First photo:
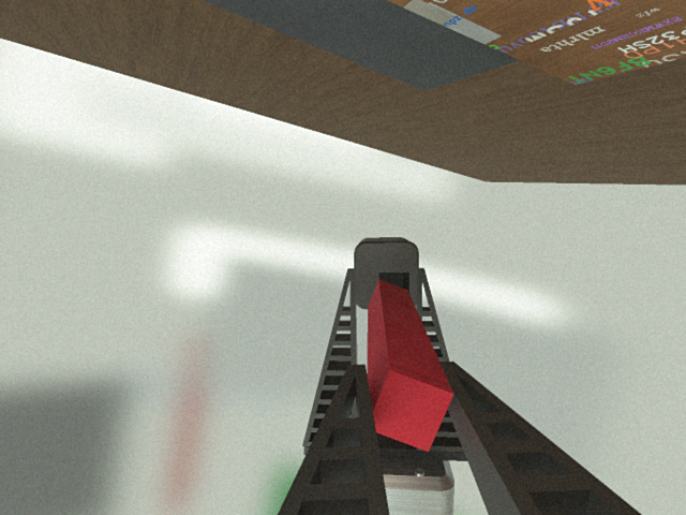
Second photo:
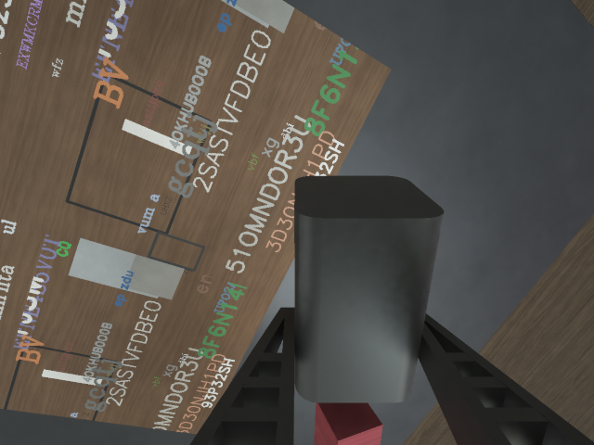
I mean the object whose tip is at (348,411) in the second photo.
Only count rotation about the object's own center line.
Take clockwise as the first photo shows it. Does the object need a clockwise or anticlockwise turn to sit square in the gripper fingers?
Anticlockwise
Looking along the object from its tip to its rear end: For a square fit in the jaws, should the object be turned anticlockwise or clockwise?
Clockwise
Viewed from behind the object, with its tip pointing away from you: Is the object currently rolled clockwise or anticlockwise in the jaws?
Clockwise
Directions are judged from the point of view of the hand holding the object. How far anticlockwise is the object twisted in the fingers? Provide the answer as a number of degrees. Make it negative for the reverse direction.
-21.5
